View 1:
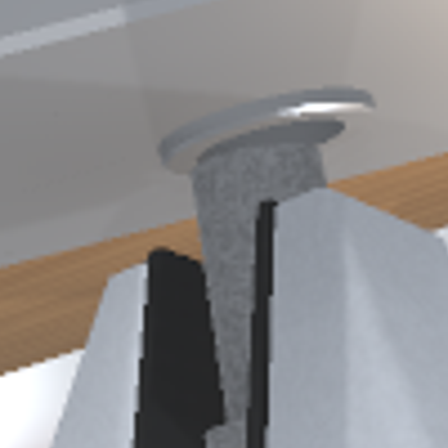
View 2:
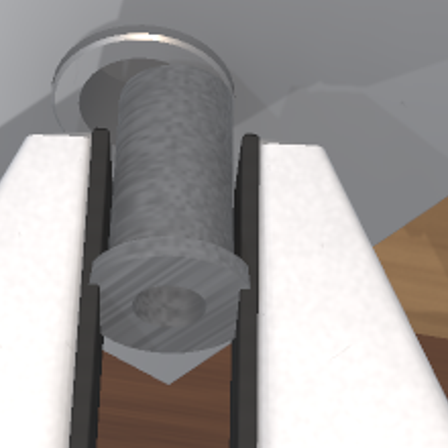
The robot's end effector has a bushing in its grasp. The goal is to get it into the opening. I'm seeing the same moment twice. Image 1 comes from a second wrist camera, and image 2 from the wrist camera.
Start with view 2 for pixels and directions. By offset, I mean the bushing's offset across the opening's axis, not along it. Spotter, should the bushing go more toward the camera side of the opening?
No

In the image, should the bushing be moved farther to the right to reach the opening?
No

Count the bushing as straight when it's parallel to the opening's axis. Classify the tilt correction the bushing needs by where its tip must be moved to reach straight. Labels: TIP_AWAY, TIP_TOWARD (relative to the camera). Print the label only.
TIP_AWAY

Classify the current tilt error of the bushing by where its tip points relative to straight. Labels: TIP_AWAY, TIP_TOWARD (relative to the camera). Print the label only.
TIP_TOWARD

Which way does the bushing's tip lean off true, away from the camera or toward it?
Toward
